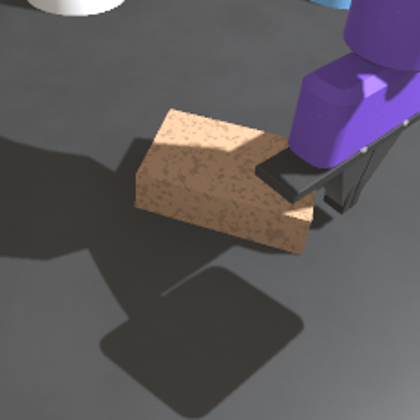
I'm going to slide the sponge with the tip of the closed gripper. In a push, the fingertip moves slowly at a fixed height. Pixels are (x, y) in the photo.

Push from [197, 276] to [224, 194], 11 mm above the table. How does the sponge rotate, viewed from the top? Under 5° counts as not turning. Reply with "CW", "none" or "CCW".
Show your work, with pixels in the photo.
In the photo, it goes mostly up.
The center of mass is at [230, 176].
The push's line passes through the center of mass.
Pushing up, through the center of mass, slides it with almost no turn.
Answer: none
